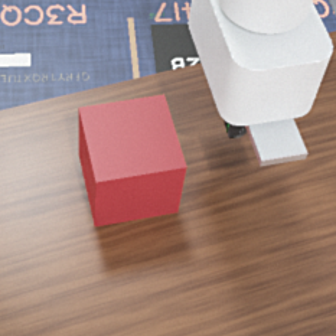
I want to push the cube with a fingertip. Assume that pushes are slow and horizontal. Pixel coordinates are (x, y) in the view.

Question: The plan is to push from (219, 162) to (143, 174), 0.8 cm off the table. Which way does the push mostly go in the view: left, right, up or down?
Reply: left

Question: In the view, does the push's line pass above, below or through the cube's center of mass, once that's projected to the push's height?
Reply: Through it

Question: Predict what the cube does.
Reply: It slides along with almost no turn.
